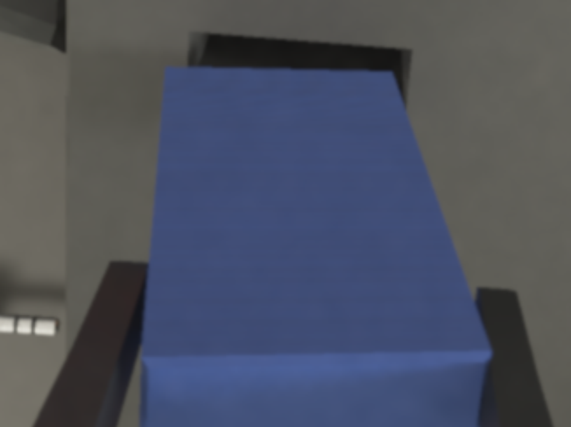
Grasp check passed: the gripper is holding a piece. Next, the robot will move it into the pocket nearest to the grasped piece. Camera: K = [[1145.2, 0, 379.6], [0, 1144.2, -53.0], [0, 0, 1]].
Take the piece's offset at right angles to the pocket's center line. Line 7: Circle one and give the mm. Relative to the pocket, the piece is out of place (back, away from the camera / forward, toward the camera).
Back, away from the camera, 2 mm
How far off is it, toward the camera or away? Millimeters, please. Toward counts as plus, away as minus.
-2 mm
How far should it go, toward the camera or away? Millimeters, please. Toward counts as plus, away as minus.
+2 mm
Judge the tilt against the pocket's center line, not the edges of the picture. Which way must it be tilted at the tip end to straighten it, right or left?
right
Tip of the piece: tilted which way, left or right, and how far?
8° to the left
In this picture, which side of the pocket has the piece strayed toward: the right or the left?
It has strayed toward the left.
